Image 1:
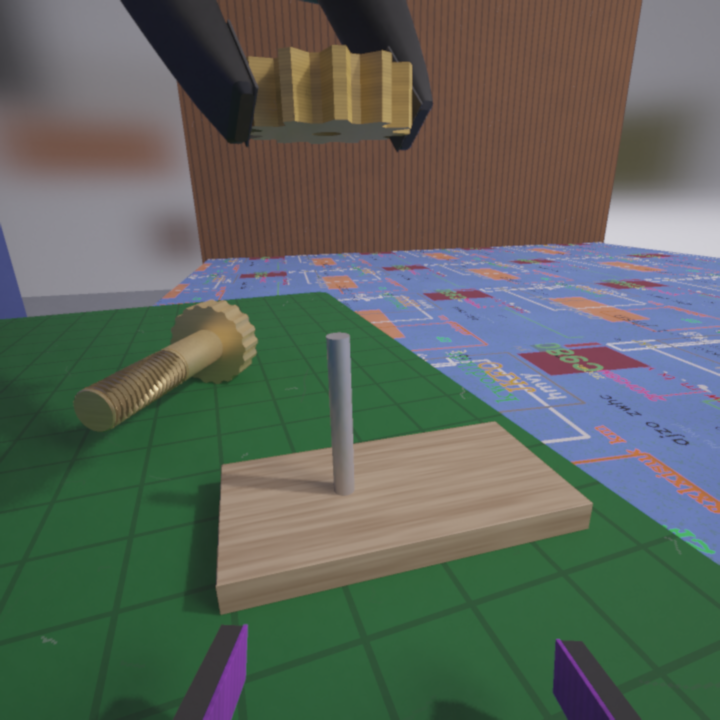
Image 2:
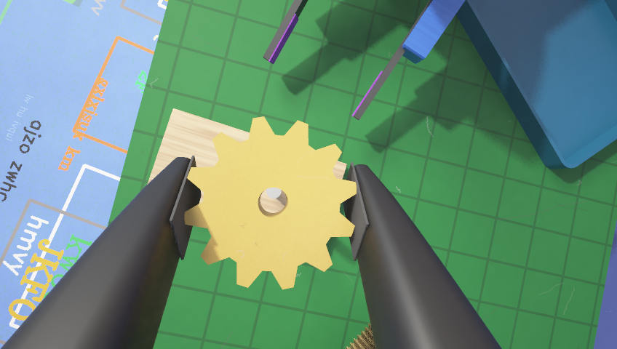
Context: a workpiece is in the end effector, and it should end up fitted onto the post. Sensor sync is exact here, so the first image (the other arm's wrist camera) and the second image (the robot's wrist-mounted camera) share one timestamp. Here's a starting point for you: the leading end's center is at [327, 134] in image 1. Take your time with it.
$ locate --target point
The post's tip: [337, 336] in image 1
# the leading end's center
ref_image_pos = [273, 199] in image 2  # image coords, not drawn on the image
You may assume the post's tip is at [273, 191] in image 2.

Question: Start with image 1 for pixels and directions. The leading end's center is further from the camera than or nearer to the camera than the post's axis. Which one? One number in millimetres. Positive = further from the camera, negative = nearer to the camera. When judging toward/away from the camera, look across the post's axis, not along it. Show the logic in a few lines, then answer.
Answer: Leading end at [327, 134], post at [337, 336]
Gap along the axis ≈ 53.7 mm
Pushed straight on, it lands at [335, 334]
Its miss has a component of 1.2 px further from the camera
Scale that way ≈ 0.96 px/mm
Offset = 1.2 / 0.96 = 1.2 mm
Answer: +1.2
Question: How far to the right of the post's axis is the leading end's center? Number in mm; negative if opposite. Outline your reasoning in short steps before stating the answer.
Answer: Leading end at [327, 134], post at [337, 336]
Gap along the axis ≈ 53.7 mm
Pushed straight on, it lands at [335, 334]
Its miss has a component of 1.9 px to the left
Scale that way ≈ 3.38 px/mm
Offset = 1.9 / 3.38 = 0.6 mm
Answer: -0.6
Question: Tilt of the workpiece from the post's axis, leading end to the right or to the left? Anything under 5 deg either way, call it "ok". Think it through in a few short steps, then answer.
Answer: Leading end at [327, 134]
10 mm back along its center line: [325, 89]
If it were straight, that would be at [325, 89]
The difference has a component of 0.0 px to the right
At about 4.02 px/mm, that's 0.0 / 4.02 = 0.0 mm
Its back end leans asin(0.0 / 10) = 0° that way
Answer: ok
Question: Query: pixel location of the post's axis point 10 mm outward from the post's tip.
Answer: [336, 302]
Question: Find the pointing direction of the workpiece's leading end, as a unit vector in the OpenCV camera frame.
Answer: [0.02, 0.94, 0.34]
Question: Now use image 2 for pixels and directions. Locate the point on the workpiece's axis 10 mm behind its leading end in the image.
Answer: [273, 201]
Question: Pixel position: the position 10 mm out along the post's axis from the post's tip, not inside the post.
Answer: [273, 191]
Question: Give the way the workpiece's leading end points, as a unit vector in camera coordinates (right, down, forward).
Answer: [-0.11, 0.03, 0.99]
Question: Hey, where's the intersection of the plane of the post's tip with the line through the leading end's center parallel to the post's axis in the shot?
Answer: [273, 194]
